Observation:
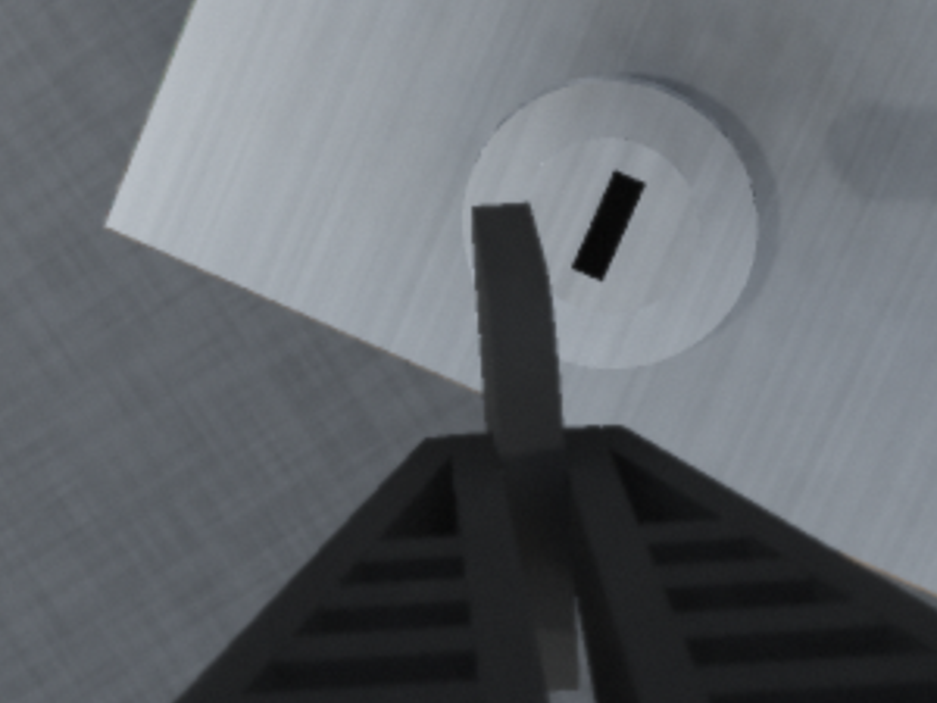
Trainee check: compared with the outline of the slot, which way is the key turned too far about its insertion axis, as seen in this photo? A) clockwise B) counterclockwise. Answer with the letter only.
B
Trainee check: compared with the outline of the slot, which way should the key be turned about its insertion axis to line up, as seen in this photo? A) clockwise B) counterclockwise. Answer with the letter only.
A
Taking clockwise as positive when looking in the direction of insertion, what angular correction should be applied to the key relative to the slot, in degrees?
27°
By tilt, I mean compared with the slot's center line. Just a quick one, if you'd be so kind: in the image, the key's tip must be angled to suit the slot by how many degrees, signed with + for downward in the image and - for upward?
+3°
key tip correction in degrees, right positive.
7
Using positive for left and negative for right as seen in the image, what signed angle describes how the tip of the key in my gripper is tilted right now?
7°
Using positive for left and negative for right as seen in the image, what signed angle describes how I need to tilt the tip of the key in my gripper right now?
-7°
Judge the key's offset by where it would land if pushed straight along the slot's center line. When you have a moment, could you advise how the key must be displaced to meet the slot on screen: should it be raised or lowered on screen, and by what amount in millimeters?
Lowered, 3.6 mm
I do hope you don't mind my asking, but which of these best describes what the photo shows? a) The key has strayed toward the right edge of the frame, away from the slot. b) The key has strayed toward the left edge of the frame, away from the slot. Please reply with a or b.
b
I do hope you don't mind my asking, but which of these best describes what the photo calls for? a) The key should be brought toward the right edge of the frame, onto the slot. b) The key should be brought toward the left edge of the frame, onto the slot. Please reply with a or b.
a
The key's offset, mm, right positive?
-7.2 mm
